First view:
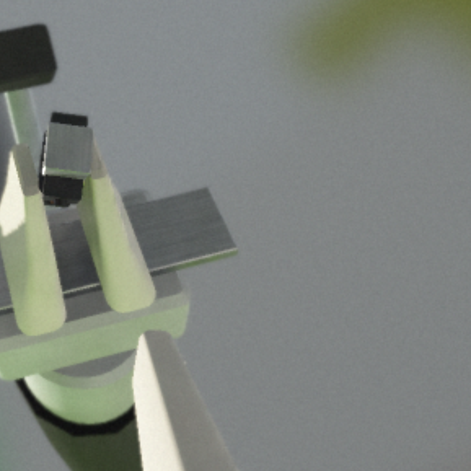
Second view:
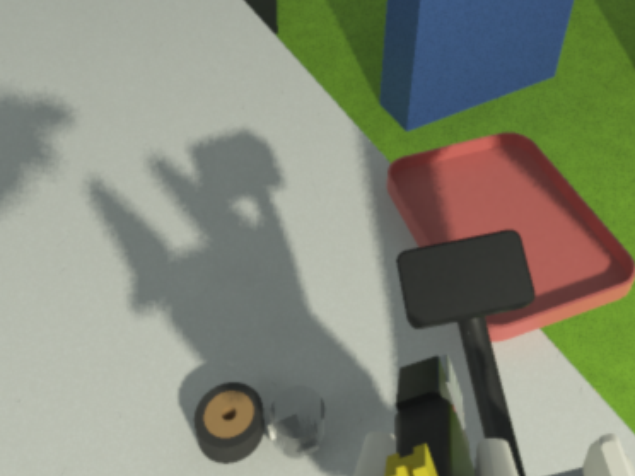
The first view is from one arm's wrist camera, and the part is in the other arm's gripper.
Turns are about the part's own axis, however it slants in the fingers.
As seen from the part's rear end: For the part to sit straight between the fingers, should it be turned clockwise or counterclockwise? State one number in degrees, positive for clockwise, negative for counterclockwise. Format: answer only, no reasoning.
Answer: 21
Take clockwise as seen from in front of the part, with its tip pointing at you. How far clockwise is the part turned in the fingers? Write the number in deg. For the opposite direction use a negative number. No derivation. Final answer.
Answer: 21
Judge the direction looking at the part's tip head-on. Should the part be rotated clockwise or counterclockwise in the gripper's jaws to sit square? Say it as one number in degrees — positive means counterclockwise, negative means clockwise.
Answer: 21
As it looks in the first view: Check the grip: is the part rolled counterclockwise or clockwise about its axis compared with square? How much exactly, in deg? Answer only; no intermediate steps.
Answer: 21 deg clockwise
